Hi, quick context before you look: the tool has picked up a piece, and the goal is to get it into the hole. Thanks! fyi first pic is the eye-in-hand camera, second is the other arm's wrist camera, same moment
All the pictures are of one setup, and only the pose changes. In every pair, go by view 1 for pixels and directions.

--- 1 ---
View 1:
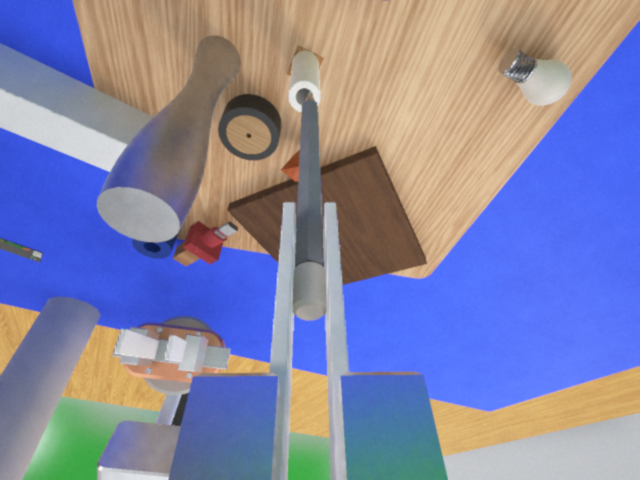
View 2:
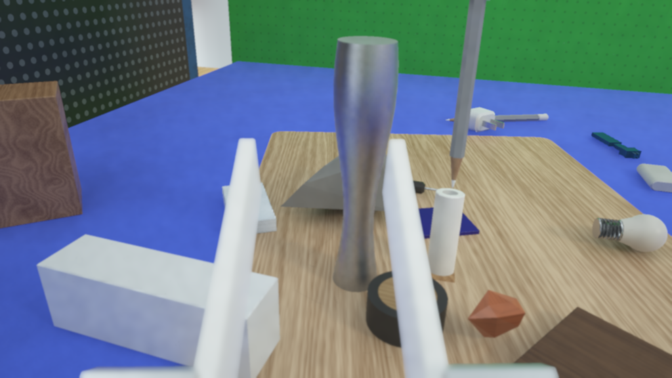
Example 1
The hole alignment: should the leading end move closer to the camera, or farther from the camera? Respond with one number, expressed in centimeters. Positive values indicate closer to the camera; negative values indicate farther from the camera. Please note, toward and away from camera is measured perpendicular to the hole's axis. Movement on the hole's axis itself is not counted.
-0.3

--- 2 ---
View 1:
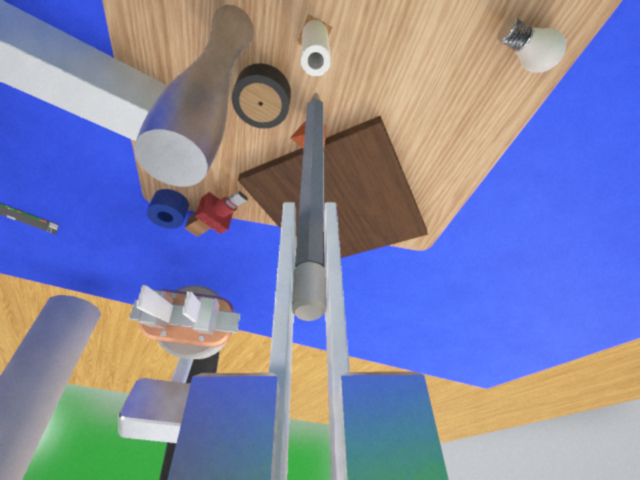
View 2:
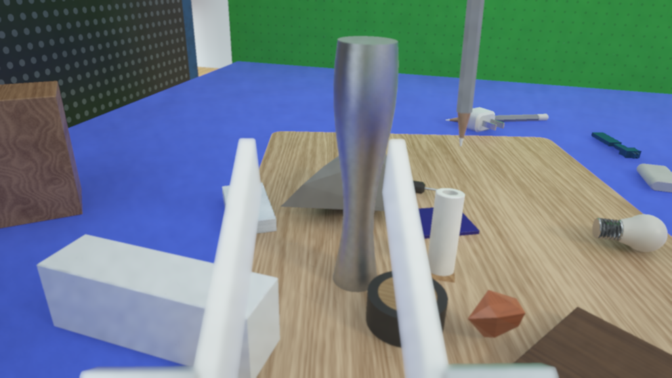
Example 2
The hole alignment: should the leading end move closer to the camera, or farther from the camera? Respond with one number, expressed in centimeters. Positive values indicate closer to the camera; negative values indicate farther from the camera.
+0.5

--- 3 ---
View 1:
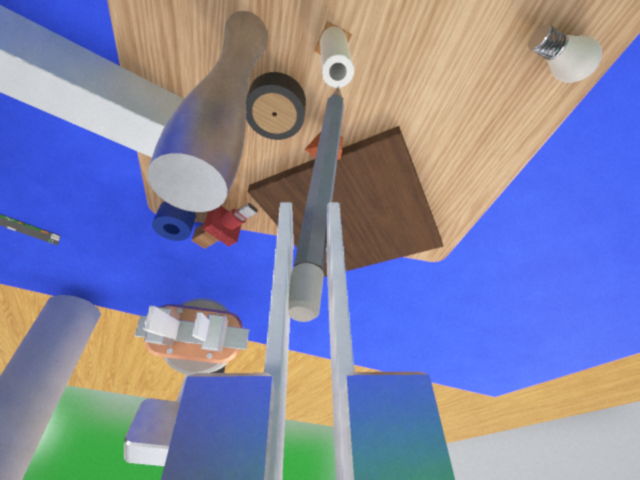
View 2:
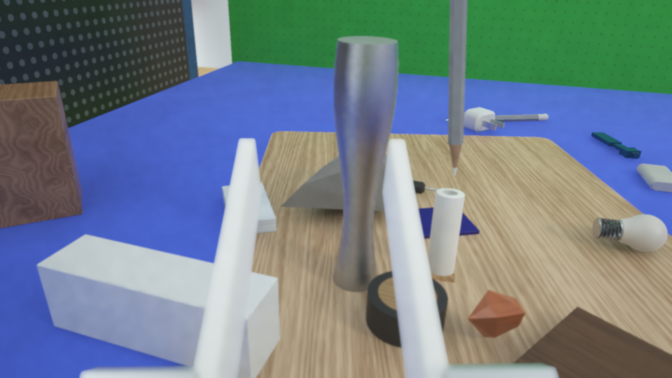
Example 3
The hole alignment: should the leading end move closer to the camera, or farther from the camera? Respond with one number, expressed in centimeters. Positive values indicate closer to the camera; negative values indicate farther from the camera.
+0.3
